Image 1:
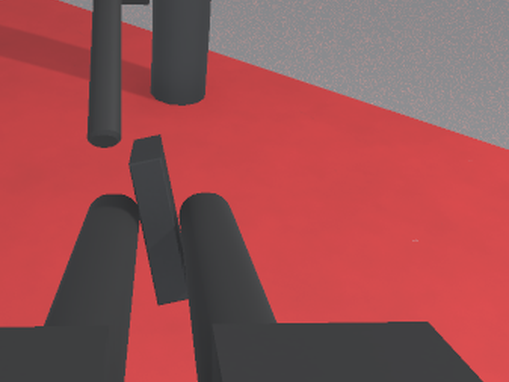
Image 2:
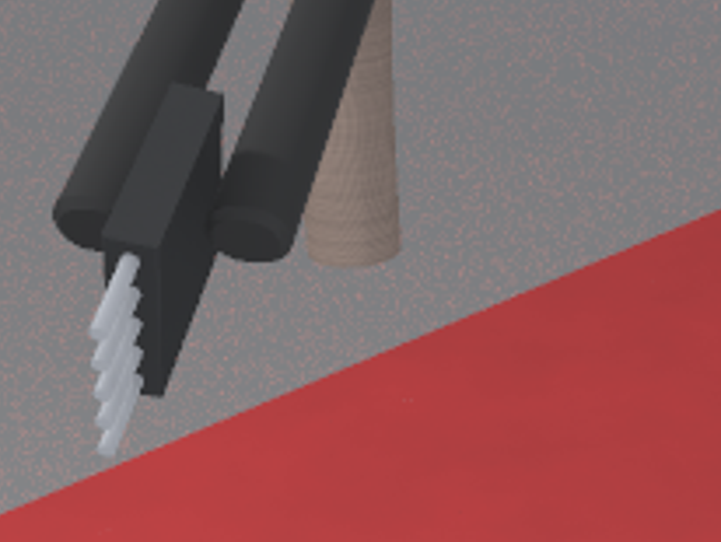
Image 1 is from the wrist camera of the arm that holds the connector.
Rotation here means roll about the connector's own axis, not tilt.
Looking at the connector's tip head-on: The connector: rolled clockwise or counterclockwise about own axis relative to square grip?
clockwise
